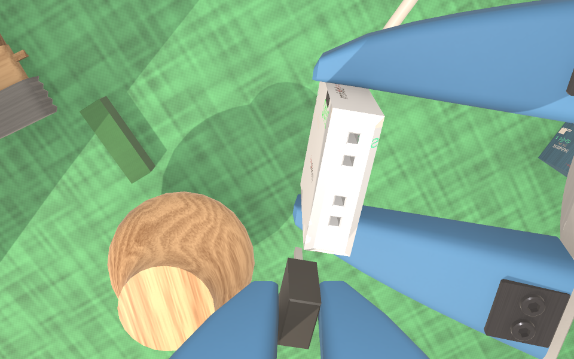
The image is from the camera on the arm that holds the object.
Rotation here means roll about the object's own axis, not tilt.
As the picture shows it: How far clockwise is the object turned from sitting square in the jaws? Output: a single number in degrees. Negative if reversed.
12
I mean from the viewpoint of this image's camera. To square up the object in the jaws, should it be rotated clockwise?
no
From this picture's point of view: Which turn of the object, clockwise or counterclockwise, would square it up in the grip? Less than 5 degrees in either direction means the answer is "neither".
counterclockwise
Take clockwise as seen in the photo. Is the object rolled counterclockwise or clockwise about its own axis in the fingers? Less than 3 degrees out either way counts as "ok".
clockwise
